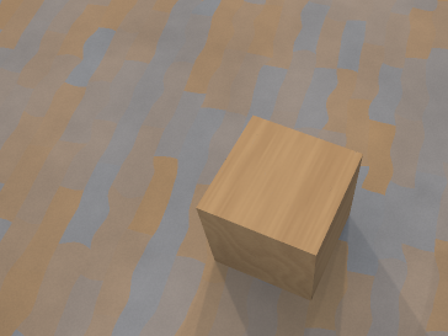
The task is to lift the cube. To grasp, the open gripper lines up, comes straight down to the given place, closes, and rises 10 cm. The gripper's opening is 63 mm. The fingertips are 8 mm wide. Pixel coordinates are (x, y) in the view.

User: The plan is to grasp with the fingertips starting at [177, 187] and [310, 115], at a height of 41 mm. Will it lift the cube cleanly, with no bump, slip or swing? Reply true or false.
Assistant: false
